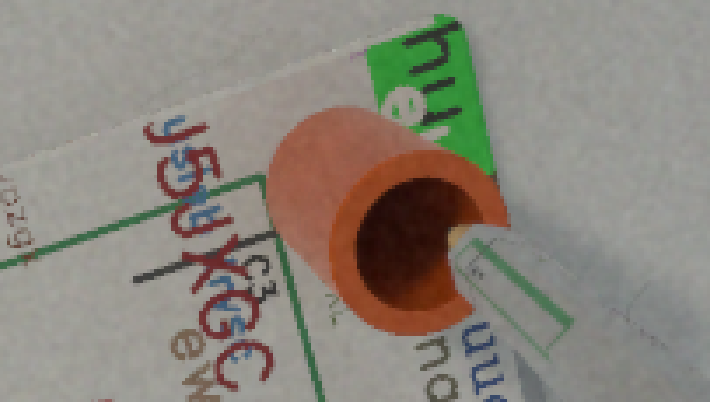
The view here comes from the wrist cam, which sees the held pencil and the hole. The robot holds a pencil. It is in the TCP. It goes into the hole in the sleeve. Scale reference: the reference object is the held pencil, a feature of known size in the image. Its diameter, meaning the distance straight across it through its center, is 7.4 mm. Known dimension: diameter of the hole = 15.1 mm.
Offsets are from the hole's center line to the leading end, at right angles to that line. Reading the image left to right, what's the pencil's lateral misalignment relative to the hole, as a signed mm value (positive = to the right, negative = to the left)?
-2 mm
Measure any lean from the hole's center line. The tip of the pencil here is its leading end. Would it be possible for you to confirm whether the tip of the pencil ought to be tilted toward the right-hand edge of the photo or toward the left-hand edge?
It ought to be tilted toward the left-hand edge.
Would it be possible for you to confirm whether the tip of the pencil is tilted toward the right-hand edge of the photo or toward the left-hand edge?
It is tilted toward the right-hand edge.
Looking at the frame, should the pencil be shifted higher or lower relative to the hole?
Lower
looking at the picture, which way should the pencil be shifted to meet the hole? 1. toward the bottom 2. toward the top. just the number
1
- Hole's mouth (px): (420, 245)
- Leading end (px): (451, 230)
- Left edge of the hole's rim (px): (355, 246)
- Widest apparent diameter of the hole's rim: 139 px
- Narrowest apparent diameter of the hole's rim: 125 px
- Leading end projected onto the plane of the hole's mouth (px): (408, 201)
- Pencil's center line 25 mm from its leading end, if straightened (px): (519, 276)
